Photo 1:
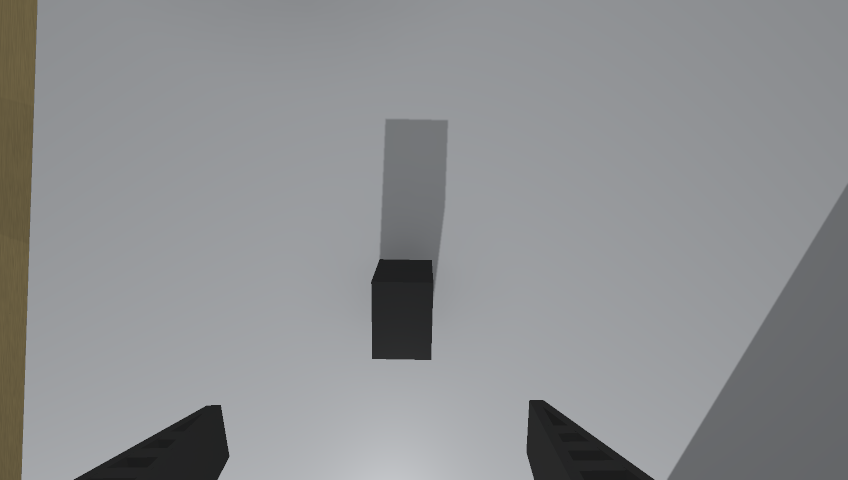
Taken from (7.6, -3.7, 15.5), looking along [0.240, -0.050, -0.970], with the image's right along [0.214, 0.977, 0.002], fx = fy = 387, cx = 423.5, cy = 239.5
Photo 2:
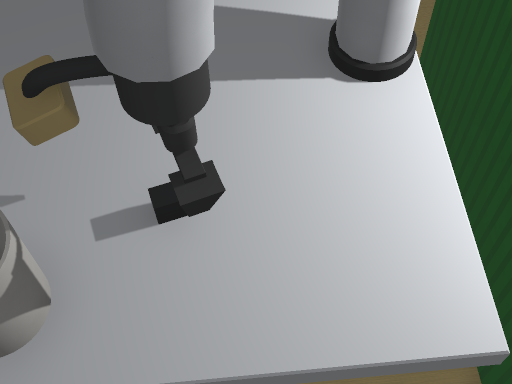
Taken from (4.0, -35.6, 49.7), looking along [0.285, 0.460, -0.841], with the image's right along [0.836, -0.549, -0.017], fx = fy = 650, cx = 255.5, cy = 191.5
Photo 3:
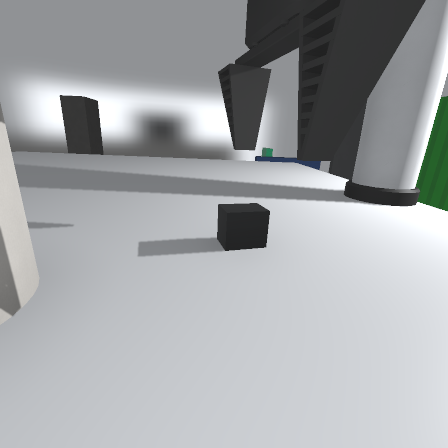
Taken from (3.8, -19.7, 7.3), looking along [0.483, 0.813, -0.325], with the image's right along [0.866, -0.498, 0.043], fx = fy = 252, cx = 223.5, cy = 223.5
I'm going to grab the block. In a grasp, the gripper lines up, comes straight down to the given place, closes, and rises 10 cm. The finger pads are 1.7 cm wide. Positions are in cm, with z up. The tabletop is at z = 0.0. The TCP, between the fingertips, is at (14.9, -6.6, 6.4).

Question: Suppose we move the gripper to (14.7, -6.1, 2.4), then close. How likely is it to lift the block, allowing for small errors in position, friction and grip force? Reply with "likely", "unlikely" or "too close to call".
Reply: likely
